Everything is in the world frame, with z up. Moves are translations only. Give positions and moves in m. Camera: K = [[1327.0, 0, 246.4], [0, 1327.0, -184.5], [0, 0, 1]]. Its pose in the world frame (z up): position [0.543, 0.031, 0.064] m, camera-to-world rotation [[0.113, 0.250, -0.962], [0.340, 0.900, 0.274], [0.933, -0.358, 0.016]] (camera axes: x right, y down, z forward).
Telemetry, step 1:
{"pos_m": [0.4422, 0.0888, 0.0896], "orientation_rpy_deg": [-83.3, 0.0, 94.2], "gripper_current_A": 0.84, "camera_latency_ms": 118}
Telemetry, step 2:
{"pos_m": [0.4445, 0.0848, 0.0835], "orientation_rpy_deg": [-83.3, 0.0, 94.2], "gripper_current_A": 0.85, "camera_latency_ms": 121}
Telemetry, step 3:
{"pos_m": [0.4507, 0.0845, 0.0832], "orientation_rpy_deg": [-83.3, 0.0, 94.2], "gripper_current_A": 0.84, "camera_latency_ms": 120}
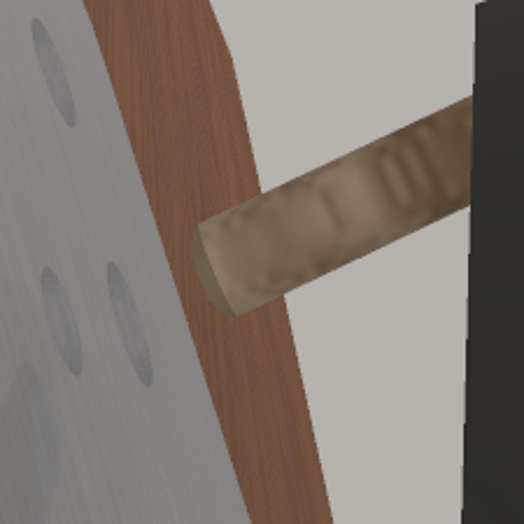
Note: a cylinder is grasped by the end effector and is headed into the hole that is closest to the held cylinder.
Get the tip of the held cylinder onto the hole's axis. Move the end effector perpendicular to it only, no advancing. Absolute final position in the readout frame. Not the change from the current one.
[0.4491, 0.0847, 0.0832]

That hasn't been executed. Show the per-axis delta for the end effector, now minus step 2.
[0.0062, -0.0003, -0.0003]

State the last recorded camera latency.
120 ms
